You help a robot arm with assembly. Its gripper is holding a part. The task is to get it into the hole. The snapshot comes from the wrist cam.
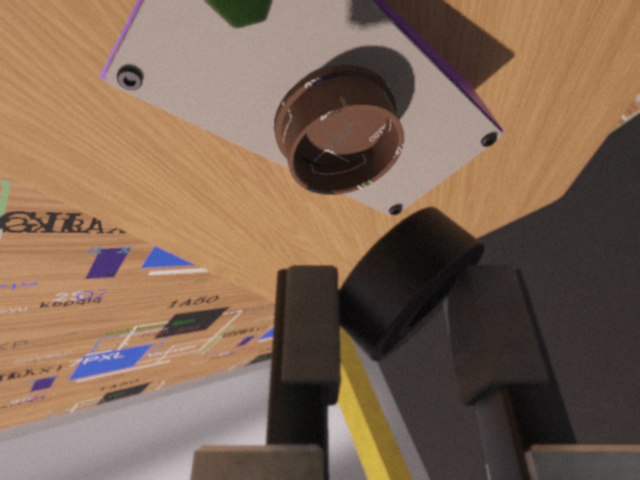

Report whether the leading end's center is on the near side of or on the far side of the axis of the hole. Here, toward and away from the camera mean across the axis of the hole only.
near side
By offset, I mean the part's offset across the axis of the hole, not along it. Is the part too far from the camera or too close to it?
Too close to the camera, by 14.2 mm.
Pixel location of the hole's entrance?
(347, 155)
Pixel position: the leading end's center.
(387, 266)
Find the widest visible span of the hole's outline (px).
110 px
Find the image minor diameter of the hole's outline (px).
75 px
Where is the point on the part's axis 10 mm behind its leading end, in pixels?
(418, 295)
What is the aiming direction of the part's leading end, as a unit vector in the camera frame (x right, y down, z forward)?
[-0.64, -0.63, 0.44]
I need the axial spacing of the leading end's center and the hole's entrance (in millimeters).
51.5 mm
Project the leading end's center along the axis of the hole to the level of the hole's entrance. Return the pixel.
(334, 126)
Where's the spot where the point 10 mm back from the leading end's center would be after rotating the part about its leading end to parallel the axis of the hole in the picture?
(401, 304)
